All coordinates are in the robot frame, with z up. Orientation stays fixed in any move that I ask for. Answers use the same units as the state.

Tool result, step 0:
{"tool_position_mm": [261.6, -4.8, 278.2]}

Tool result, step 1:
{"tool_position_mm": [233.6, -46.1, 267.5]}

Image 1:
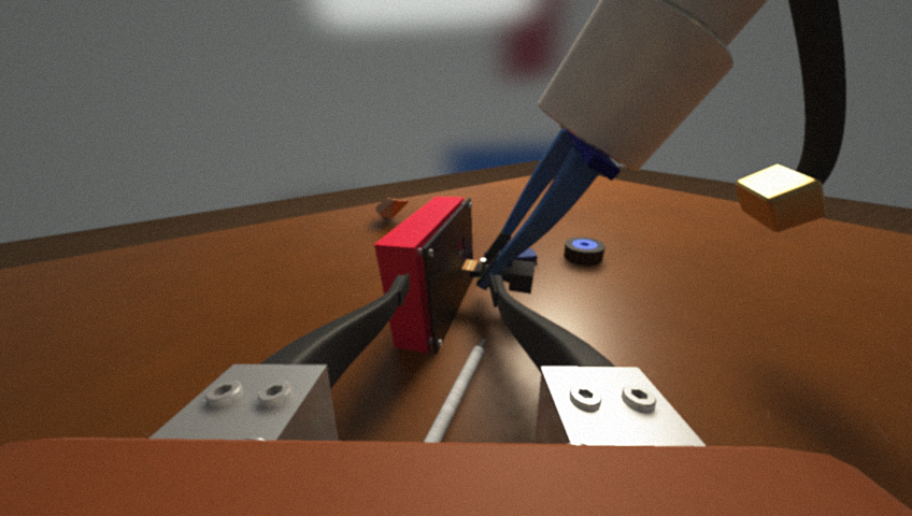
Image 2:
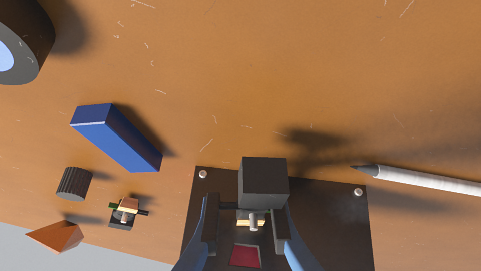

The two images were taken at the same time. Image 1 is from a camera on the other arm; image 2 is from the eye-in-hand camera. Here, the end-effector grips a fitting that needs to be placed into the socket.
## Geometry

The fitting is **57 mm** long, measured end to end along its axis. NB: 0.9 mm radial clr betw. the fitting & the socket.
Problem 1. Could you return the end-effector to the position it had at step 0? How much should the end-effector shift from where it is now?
[28.0, 41.3, 10.7]
